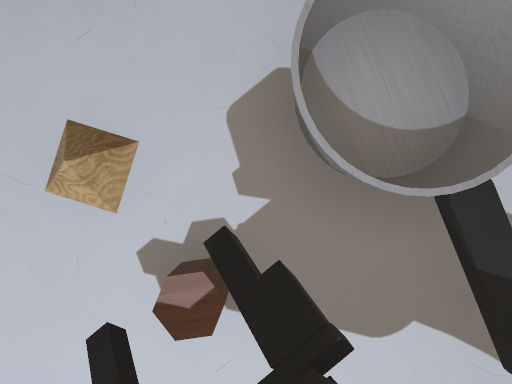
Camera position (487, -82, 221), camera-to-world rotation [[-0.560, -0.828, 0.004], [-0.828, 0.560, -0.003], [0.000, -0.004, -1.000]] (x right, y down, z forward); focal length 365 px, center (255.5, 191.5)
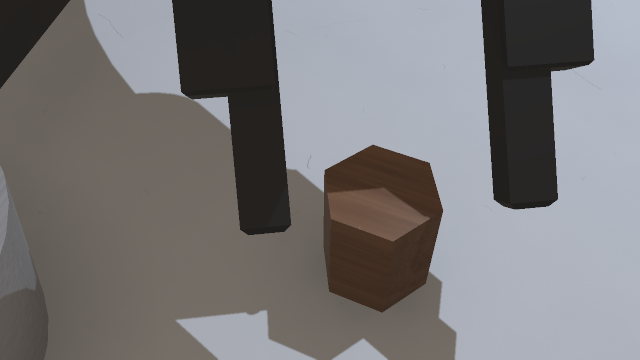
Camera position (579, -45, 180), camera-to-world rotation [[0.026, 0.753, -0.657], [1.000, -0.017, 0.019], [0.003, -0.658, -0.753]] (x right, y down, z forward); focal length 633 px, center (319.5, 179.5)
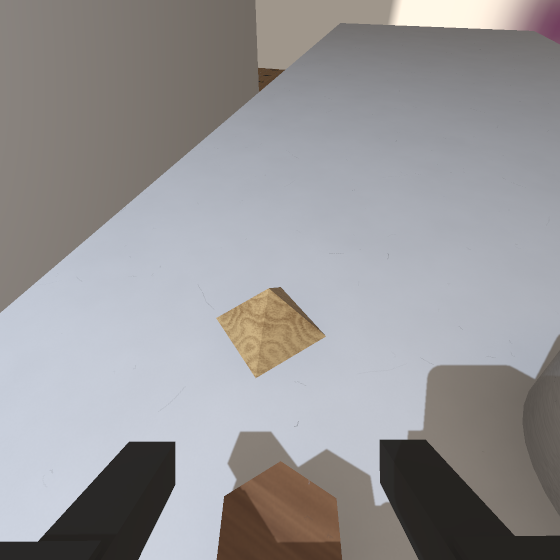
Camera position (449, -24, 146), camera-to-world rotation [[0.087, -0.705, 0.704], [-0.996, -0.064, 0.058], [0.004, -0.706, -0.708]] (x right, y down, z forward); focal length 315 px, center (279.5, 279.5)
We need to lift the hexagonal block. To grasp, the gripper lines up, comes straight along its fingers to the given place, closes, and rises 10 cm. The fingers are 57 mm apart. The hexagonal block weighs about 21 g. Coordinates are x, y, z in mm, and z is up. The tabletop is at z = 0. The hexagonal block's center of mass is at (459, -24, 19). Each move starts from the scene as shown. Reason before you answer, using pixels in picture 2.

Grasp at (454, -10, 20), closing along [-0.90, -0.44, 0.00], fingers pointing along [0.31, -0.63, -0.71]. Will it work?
Open fingertips: (373, 156) and (472, 281)
Their height above the table: 20 mm
Way in: clear.
The fingers overlap it by 11 mm from their tips.
They meet a corner or a slope.
That's too steep for friction to hold.
Answer: No

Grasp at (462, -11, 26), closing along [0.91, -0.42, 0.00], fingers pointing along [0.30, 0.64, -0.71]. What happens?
Open fingertips: (389, 297) and (446, 160)
Their height above the table: 26 mm
Way in: clear.
The fingers overlap it by 25 mm from their tips.
Width at the pads: 32 mm
Once gripped, the pads press on it head-on.
Weight: about 21 g
Center of mass: (377, 229)
The pads can hold that.
Answer: It's held firmly, and lifts cleanly.

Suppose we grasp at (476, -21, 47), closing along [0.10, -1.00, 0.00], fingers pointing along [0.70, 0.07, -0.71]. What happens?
Open fingertips: (290, 228) and (502, 208)
Their height above the table: 47 mm
Way in: clear.
Between the pads: nothing. They close 6 mm short of it.
Answer: The fingers miss it, and close on air.

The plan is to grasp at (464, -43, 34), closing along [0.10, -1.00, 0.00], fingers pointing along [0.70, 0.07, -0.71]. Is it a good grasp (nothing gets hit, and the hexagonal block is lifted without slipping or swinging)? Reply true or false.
Open fingertips: (218, 223) and (411, 205)
Their height above the table: 34 mm
Way in: a finger hits the hexagonal block at (404, 163).
Answer: false
